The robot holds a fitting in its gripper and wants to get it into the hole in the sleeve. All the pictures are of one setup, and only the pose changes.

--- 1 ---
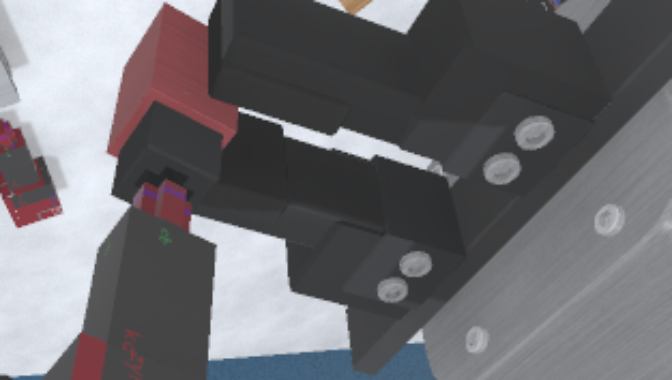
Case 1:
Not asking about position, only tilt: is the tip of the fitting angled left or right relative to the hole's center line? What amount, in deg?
0°
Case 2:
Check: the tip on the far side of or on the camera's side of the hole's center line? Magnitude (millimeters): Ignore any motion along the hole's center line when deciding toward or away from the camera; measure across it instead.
0.0 mm
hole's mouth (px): [164, 189]
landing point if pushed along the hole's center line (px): [164, 188]
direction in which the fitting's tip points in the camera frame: [0.07, -0.76, 0.65]

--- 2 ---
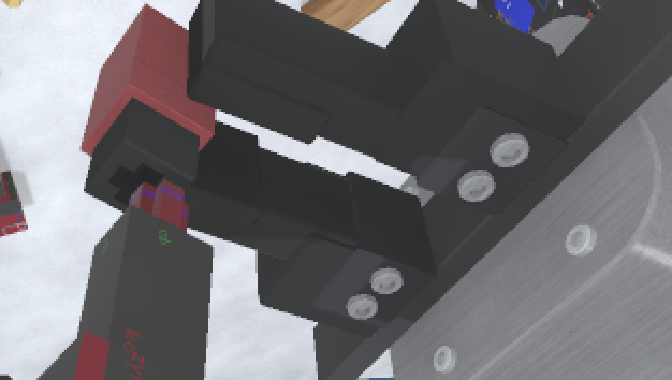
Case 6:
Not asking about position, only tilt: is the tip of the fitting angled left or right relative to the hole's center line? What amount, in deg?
0°
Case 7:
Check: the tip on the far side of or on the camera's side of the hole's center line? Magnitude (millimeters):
1.4 mm to the far side
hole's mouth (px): [138, 187]
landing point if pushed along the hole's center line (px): [160, 198]
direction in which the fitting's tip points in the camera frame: [0.06, -0.76, 0.65]

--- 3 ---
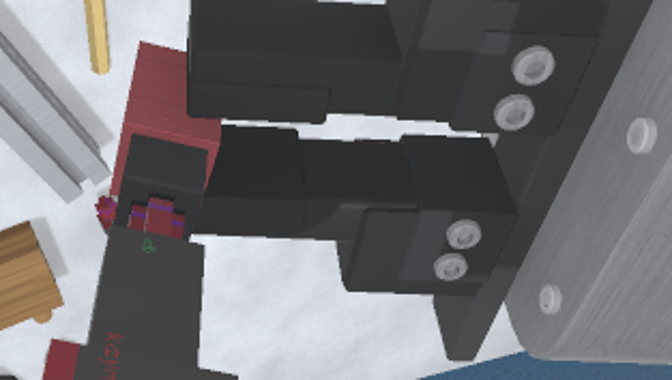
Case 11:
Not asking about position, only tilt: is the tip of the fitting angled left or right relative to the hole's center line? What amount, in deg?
0°
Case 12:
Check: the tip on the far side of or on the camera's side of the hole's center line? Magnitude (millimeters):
0.0 mm
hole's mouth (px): [156, 214]
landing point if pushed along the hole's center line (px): [156, 214]
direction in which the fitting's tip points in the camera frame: [0.04, -0.69, 0.72]

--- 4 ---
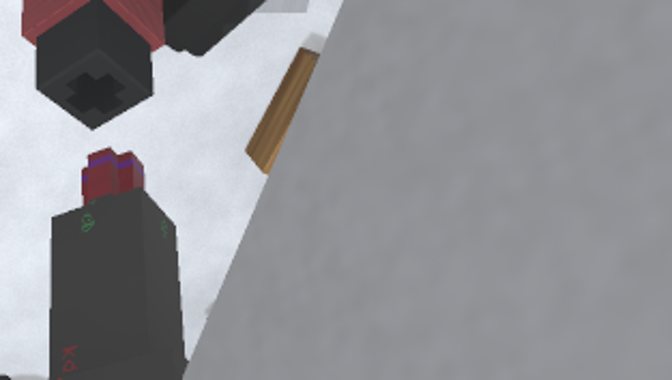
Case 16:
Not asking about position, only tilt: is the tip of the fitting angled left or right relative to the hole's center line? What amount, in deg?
0°
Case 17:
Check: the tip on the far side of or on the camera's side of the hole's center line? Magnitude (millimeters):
2.5 mm to the far side
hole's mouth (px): [95, 93]
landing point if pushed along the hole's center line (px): [111, 106]
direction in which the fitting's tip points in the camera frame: [-0.07, -0.86, 0.50]

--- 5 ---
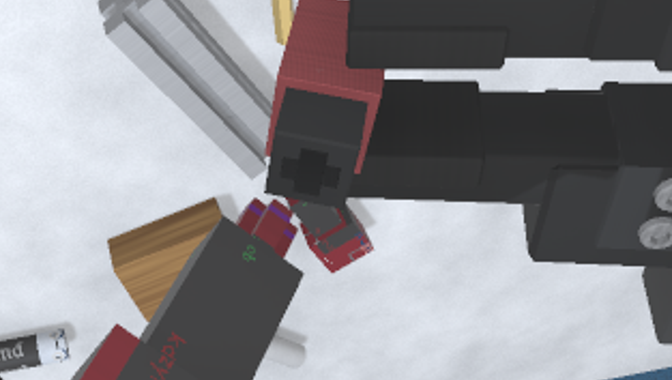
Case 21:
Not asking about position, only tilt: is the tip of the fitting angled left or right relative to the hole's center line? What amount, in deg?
11° right
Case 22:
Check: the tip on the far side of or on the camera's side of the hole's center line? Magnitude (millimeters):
6.0 mm to the far side
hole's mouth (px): [310, 172]
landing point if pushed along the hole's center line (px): [276, 198]
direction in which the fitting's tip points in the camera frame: [0.40, -0.69, 0.60]

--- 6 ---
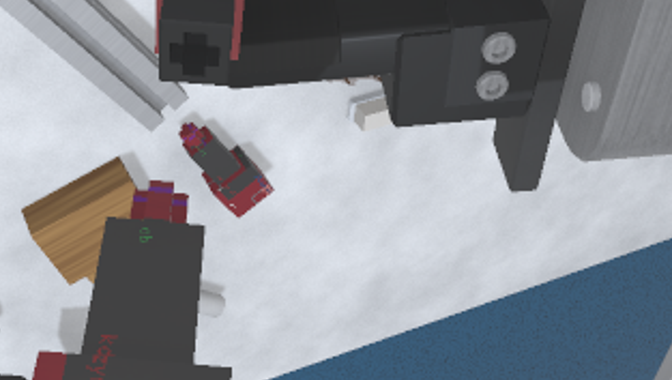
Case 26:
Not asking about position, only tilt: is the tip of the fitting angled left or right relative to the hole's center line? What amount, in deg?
0°
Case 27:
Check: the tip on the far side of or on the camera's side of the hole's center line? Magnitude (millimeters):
4.4 mm to the far side
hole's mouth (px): [194, 55]
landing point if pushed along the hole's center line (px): [177, 76]
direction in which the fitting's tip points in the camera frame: [0.06, -0.76, 0.65]
